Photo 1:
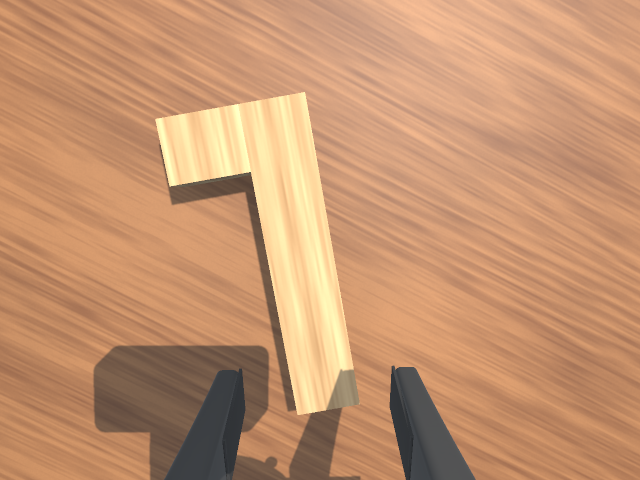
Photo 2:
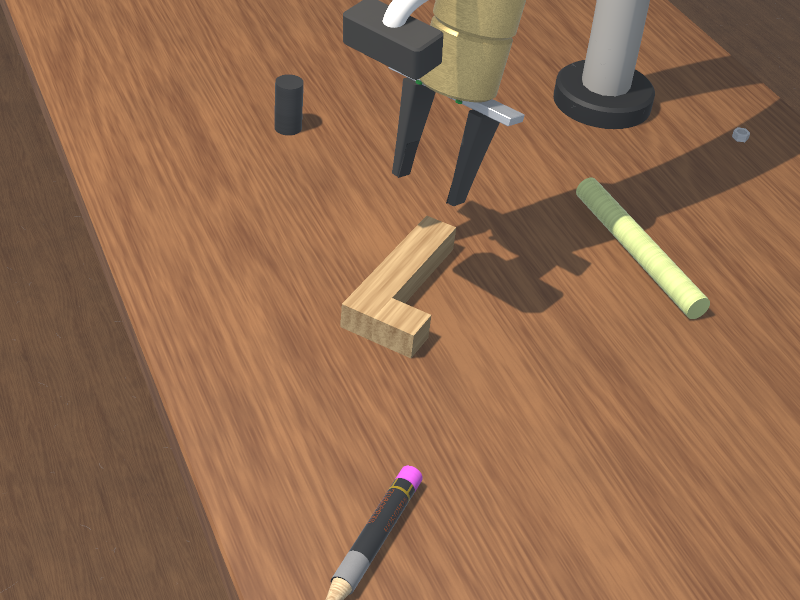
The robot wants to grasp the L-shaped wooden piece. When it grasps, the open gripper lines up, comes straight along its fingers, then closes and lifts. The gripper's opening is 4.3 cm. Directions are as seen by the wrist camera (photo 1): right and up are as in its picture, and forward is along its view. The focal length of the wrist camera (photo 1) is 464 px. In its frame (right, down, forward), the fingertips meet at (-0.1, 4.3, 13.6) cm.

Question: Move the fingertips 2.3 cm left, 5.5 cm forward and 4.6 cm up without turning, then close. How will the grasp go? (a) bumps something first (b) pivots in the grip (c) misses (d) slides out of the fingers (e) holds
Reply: a

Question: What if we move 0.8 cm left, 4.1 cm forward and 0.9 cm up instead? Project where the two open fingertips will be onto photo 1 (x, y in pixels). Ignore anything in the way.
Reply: (239, 329) and (352, 327)

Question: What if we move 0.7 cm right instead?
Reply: (268, 389) and (415, 386)

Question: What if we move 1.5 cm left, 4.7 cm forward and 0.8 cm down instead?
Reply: (224, 371) and (333, 369)
